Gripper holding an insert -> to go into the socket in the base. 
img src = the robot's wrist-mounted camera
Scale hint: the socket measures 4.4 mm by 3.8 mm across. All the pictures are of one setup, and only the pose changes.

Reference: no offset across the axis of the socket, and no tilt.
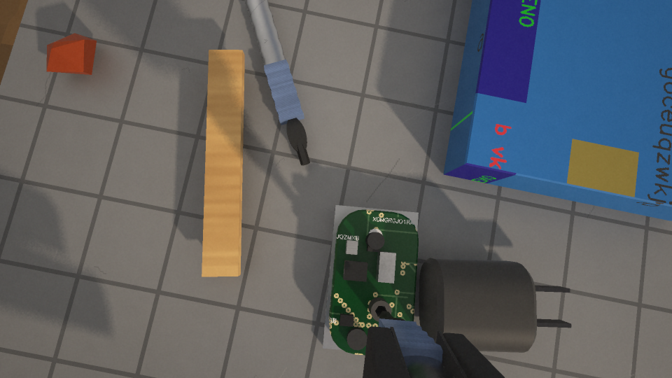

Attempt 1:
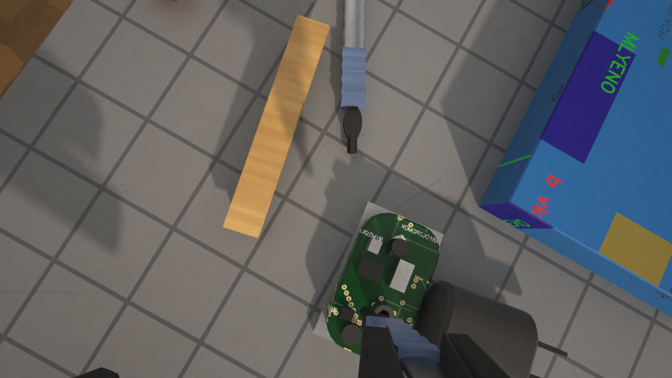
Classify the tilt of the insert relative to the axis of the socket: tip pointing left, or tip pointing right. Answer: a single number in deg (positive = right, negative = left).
-6
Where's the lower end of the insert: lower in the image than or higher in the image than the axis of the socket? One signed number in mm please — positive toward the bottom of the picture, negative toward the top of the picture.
-3.4
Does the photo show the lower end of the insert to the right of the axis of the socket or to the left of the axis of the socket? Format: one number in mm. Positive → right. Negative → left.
-8.1
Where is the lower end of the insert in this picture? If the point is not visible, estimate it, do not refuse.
(365, 311)
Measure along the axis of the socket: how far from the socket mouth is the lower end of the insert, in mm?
8.4 mm

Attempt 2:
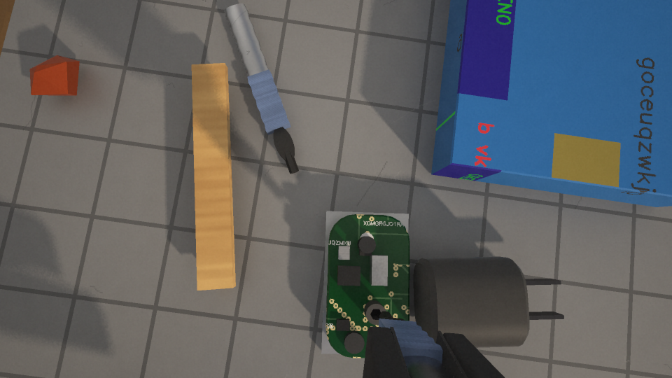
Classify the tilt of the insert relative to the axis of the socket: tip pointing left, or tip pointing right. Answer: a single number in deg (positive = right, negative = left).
0
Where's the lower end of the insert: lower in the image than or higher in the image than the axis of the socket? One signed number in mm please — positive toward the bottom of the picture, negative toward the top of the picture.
-1.4
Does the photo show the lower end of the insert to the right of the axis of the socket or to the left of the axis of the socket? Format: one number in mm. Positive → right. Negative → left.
+1.5
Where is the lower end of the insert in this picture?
(384, 316)
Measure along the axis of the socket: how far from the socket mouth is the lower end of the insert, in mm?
Hard to tell when looking along the axis: probably 0 to 12 mm. A look from the side would settle it.

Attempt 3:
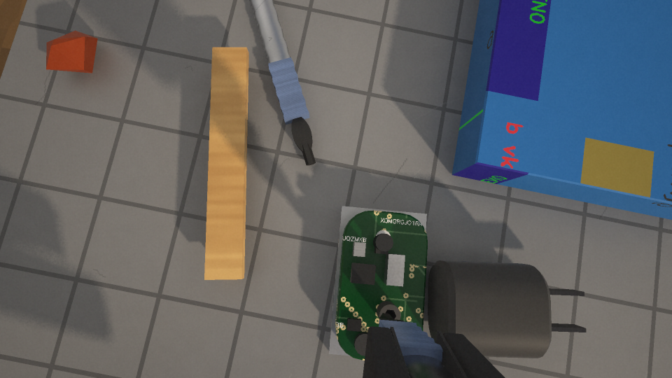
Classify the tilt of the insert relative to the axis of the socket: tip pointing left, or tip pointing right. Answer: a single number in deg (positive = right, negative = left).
0
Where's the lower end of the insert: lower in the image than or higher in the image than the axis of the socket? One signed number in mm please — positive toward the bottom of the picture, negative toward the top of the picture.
+0.2
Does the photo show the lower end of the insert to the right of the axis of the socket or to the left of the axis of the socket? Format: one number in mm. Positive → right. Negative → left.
-2.3
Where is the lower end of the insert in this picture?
(385, 318)
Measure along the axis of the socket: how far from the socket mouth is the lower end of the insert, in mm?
3.6 mm

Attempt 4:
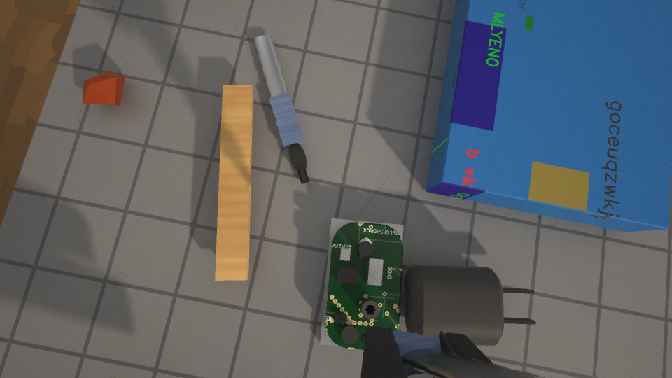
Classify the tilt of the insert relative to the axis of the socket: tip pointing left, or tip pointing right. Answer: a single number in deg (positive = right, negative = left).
-9
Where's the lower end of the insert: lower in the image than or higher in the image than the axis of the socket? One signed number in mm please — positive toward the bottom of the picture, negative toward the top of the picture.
+4.5
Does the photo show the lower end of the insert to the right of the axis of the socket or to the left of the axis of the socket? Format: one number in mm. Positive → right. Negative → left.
-5.5
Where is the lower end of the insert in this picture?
(366, 339)
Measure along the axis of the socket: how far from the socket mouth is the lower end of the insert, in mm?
Hard to tell when looking along the axis: probably 16 to 33 mm. A look from the side would settle it.

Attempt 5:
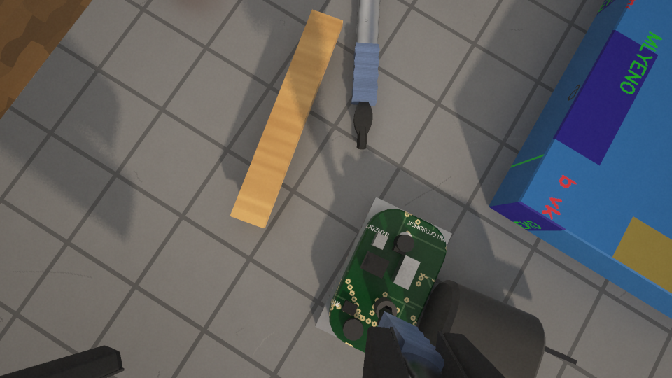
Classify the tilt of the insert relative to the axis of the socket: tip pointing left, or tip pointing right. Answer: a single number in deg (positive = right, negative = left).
0
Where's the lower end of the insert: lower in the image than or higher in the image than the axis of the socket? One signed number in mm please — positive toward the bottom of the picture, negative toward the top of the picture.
-0.9
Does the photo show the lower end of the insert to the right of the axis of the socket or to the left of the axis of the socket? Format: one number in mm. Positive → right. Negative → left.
-2.0
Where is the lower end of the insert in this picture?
(384, 313)
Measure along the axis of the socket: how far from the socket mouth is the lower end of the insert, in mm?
Hard to tell when looking along the axis: probably 0 to 9 mm. A look from the side would settle it.

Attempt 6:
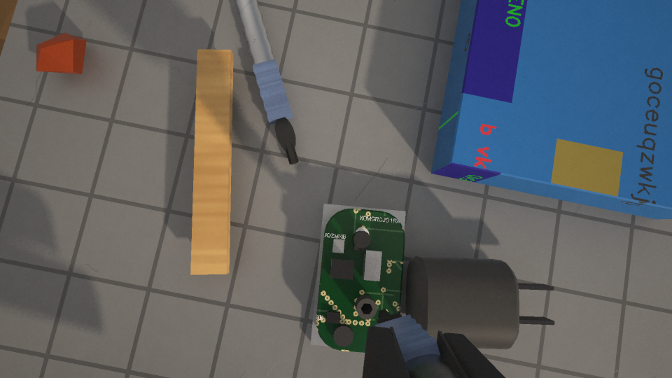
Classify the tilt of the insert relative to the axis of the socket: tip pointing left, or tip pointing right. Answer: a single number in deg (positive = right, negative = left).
-1
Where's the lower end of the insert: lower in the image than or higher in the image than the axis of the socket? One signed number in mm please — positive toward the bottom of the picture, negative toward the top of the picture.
-0.3
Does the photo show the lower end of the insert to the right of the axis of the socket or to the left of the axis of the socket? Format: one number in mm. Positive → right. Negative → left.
+4.4
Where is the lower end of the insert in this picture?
(383, 314)
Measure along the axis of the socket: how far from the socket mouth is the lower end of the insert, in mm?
Hard to tell when looking along the axis: probably 0 to 13 mm. A look from the side would settle it.

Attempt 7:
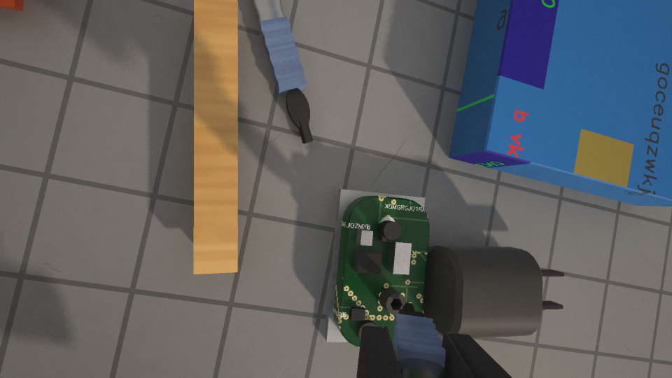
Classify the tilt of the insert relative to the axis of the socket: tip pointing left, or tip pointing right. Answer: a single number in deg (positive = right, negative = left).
+21
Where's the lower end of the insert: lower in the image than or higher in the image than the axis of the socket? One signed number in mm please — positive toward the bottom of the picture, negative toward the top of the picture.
+0.7
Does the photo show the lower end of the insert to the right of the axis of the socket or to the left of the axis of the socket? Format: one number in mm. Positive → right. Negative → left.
+3.3
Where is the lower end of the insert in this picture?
(408, 308)
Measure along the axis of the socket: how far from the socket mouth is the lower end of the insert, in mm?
2.5 mm
